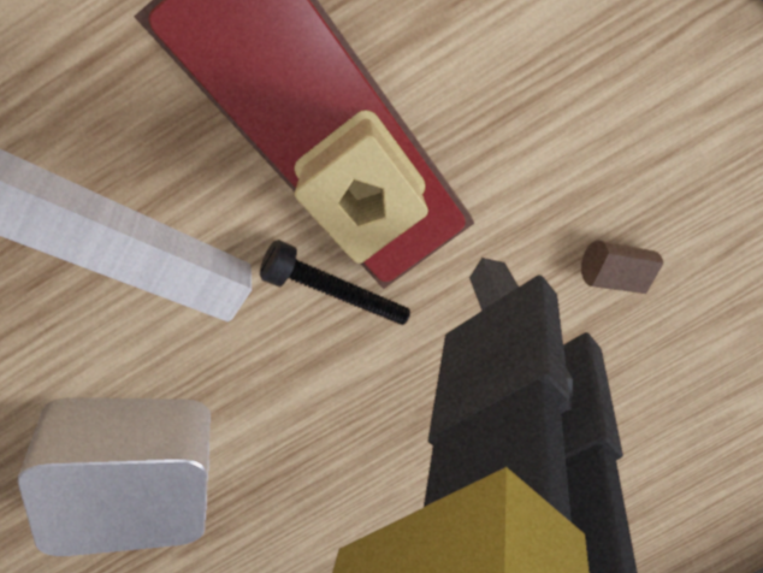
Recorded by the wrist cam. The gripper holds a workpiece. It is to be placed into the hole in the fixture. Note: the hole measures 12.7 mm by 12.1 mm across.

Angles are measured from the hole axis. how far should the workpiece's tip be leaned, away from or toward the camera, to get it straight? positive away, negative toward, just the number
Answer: -4°
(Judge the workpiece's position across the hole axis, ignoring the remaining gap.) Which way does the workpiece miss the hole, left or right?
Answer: right
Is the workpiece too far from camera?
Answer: Yes
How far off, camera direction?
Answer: 27 mm too far from the camera.
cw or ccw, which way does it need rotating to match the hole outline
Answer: cw
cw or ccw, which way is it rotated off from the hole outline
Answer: ccw
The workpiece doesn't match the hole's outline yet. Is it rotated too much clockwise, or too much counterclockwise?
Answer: It's rotated too much counterclockwise.
